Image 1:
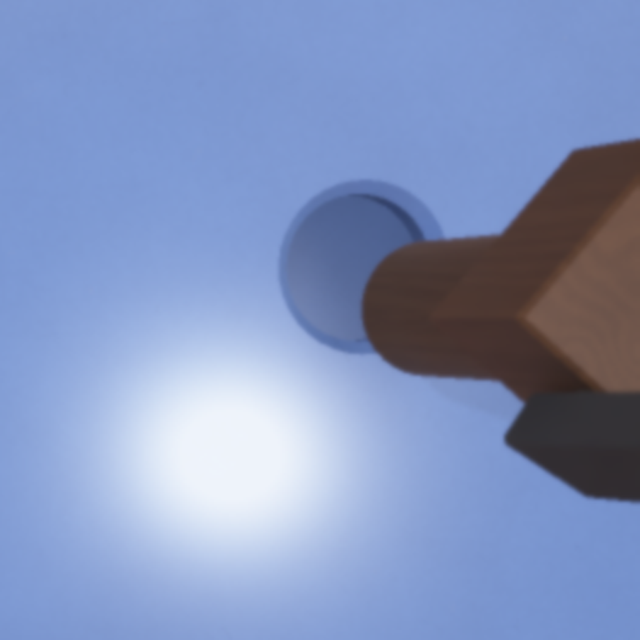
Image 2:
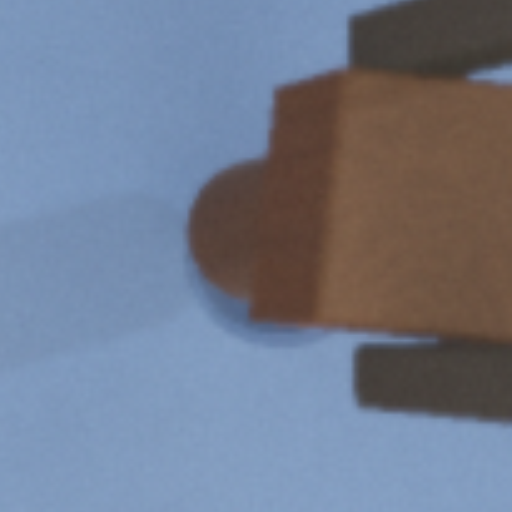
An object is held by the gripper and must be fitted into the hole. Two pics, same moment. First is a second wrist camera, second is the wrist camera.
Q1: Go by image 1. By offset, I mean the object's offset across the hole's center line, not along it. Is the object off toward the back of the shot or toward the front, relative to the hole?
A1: Toward the back
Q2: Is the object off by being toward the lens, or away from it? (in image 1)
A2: Away from the lens, 3 mm.
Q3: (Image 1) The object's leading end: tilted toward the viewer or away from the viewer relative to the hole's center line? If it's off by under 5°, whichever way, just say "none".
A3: none
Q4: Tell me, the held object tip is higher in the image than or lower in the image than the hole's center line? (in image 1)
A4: Lower
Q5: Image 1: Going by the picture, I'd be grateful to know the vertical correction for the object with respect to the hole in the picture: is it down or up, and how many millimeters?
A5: Up, 5 mm
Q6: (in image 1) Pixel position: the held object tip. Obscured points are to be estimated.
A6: (427, 308)
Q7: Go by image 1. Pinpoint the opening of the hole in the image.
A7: (364, 267)
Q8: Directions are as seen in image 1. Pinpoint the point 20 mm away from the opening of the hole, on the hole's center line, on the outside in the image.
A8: (443, 261)
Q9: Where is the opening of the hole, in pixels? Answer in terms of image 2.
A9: (281, 255)
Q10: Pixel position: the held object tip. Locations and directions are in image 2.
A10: (261, 230)
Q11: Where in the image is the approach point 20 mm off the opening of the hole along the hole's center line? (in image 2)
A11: (351, 250)
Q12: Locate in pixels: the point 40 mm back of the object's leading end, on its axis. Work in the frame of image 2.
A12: (420, 212)
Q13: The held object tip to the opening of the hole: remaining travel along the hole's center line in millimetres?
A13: 10 mm
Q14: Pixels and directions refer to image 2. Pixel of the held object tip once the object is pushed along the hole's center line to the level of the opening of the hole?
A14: (231, 234)
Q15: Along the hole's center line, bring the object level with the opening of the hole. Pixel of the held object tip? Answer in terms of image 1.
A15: (389, 309)
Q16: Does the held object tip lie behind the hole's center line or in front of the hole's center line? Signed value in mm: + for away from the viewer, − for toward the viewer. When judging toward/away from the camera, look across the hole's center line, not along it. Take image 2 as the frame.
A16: -5
